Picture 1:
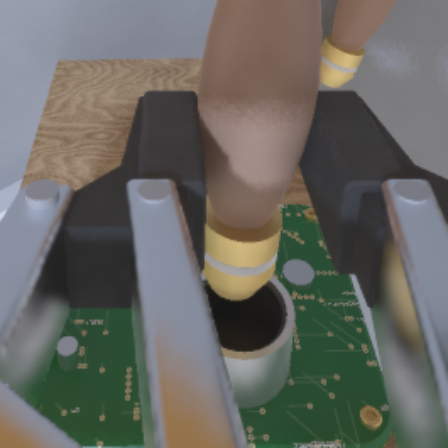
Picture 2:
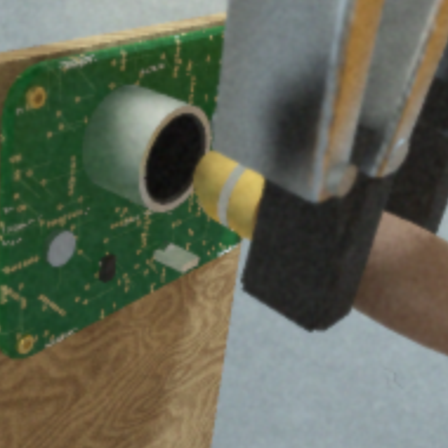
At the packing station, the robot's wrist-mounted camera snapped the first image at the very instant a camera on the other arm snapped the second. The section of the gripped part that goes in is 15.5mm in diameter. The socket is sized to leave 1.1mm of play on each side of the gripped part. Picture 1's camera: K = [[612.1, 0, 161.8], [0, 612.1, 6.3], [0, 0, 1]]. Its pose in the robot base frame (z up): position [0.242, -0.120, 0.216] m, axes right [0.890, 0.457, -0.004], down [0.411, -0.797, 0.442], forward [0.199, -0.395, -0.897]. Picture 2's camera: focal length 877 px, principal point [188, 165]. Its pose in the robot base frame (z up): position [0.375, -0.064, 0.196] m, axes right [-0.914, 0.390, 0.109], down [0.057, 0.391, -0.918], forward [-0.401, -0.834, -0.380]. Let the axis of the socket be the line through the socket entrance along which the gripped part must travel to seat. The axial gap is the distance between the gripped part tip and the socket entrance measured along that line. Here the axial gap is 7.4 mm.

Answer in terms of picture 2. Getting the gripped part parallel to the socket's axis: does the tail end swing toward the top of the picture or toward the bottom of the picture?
up
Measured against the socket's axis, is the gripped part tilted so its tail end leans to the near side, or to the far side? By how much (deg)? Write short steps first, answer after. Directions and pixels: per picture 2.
If it were straight, the gripped part would be seen about 59° from end-on
It's seen about 57° from end-on
Its tail end leans 59 - 57 = 2° to the near side, so its tip points to the far side
Answer: 2° to the near side
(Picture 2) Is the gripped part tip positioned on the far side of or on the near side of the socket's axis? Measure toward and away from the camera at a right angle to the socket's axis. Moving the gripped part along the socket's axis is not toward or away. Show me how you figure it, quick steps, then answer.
Picture 2: tip at [209, 171], socket at [176, 159]
Picture 1: tip at [232, 280], socket at [239, 307]
Let g be the gap along the axis, d the offset away from picture 2's camera, and s the offset downward in picture 2
s ≈ -0.2 mm
In picture 2 it looks 7.0 mm out along the axis: 0.83 g + 0.56 d = 7.0
In picture 1 it looks -1.6 mm across the axis (right is positive): -0.95 d + 0.31 s = -1.6
Solving: g = 7.3 mm, d = 1.6 mm
Answer: far side
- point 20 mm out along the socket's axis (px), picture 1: [242, 236]
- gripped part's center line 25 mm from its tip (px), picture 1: [245, 179]
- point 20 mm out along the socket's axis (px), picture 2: [258, 192]
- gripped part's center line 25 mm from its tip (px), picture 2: [311, 226]
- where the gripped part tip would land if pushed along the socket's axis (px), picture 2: [181, 159]
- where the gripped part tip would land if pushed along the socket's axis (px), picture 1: [231, 305]
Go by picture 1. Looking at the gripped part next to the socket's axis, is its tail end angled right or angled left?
right
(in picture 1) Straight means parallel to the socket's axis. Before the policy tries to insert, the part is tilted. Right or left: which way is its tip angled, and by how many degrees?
Left, 4 degrees
